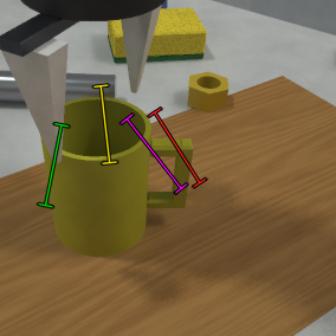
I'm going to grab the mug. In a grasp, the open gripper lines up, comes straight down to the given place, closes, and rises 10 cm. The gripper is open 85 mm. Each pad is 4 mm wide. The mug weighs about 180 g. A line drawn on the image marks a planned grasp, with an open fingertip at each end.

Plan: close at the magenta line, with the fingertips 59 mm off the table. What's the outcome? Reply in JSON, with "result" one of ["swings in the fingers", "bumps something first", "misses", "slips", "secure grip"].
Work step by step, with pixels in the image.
Open fingertips: (126, 118) and (181, 188)
Way in: clear.
The fingers overlap it by 14 mm from their tips.
Width at the pads: 12 mm
Once gripped, the pads press on it about 5° from head-on.
Weight: about 180 g
Center of mass: (107, 185), 35 mm horizontally from the middle of where it's gripped
The pads can hold that.
Answer: {"result": "secure grip"}
